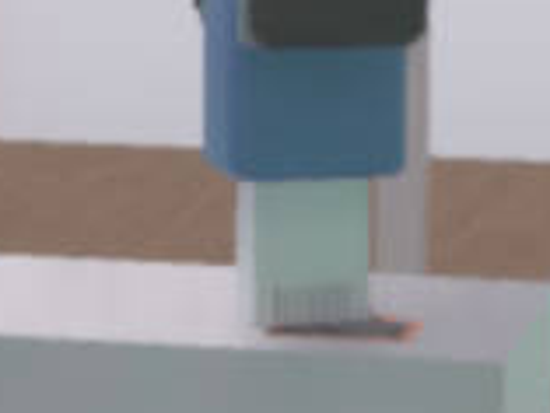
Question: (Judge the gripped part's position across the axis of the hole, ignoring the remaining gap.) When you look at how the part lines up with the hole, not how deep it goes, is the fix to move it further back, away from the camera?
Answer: No

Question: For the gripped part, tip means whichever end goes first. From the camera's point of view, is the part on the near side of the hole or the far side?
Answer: The far side.

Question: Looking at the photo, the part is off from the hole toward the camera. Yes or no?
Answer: No

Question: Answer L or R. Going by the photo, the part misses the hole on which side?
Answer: L

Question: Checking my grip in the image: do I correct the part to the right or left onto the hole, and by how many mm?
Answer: Right, 4.2 mm
